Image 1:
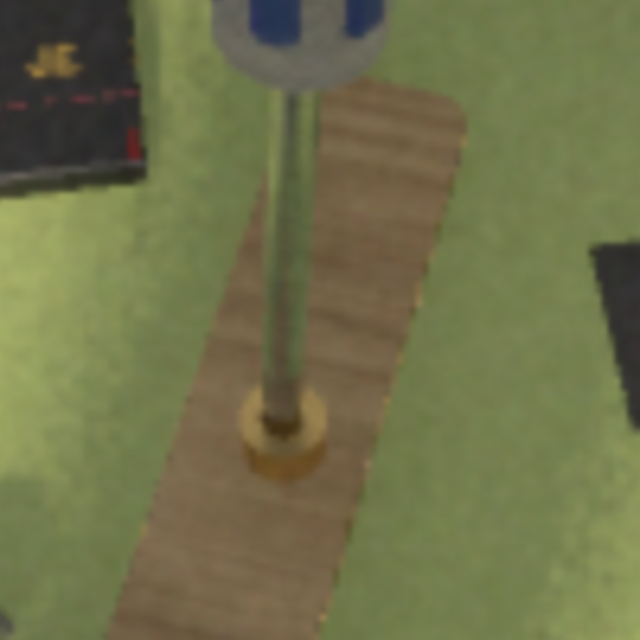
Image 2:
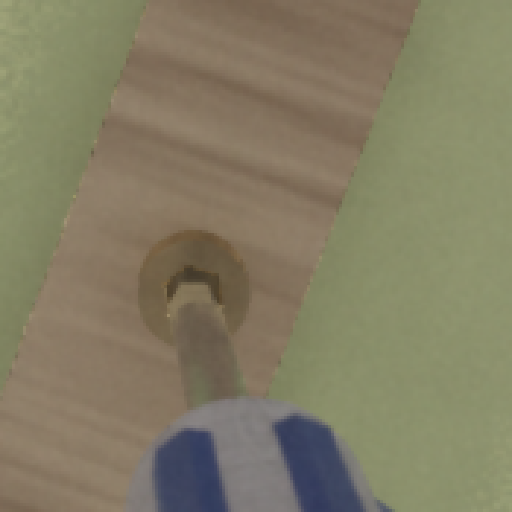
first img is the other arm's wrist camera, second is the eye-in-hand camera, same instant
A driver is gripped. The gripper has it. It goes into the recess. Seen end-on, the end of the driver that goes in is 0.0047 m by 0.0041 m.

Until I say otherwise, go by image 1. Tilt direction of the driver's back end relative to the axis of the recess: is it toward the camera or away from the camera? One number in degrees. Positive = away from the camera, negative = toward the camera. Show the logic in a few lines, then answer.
If it were straight, the driver would be seen about 28° from end-on
It's seen about 28° from end-on
Its back end leans 28 - 28 = 0°
Answer: 0
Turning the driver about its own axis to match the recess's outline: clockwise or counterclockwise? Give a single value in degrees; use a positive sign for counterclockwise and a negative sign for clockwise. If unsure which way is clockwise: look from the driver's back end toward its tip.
-20
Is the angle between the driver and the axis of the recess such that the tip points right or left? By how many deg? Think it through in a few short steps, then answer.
Tip at (281, 403)
50 mm back along its center line: (293, 160)
If it were straight, that would be at (269, 156)
The difference has a component of 23.3 px right
At about 10.47 px/mm, that's 23.3 / 10.47 = 2.2 mm
Its back end leans asin(2.2 / 50) = 3° that way, so its tip points left
Answer: Left, 3°
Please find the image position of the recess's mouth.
(283, 419)
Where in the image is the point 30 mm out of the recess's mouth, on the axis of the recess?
(276, 285)
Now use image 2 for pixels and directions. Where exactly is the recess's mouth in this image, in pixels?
(193, 295)
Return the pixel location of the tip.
(193, 305)
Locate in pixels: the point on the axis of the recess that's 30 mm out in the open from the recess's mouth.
(195, 359)
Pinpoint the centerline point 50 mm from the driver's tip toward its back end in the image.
(227, 436)
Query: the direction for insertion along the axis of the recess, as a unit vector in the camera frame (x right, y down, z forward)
[0.00, -0.14, 0.99]
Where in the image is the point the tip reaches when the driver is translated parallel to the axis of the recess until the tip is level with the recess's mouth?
(193, 297)
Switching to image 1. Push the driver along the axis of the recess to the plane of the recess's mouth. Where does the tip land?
(282, 420)
